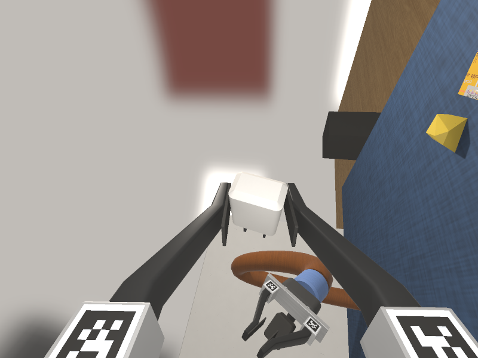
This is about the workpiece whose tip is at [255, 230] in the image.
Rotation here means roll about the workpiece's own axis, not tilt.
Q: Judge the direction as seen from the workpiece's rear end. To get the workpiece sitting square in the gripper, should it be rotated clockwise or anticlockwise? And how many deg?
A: 18 degrees anticlockwise
